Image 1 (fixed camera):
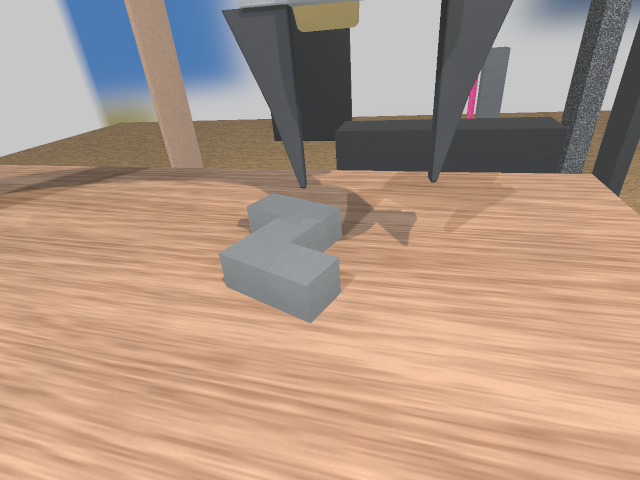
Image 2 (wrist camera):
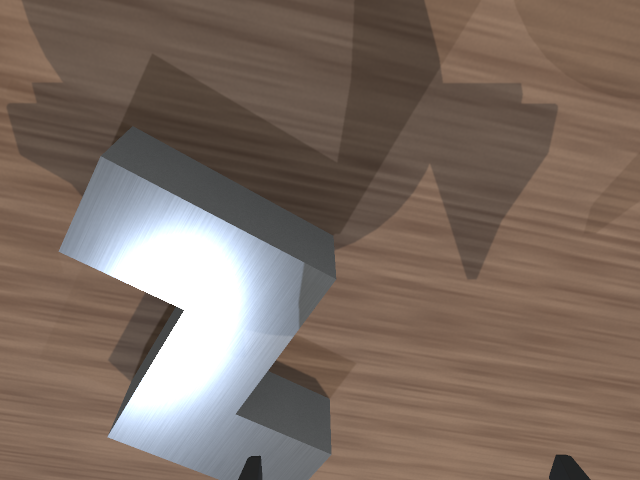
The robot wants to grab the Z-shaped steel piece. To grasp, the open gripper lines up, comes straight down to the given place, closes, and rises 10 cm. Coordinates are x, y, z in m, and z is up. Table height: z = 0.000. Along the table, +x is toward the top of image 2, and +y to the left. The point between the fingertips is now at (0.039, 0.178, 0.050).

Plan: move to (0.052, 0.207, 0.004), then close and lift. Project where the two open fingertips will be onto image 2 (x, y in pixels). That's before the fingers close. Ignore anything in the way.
(175, 303) and (400, 303)

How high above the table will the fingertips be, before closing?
0.004 m

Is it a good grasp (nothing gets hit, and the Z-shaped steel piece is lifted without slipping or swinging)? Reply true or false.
false

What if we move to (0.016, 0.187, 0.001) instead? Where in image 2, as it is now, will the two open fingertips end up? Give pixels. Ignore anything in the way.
(252, 387) and (451, 386)
